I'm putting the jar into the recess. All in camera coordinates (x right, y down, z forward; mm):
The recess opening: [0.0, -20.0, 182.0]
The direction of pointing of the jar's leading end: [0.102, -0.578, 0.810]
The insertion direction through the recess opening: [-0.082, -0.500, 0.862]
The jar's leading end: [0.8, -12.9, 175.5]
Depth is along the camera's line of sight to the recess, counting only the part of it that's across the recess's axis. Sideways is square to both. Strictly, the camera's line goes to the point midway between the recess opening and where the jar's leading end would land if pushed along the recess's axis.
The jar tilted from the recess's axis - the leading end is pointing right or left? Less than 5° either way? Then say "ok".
right
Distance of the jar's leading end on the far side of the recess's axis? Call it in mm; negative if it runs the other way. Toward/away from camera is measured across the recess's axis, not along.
3
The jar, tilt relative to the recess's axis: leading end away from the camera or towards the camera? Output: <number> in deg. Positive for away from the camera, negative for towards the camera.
-3
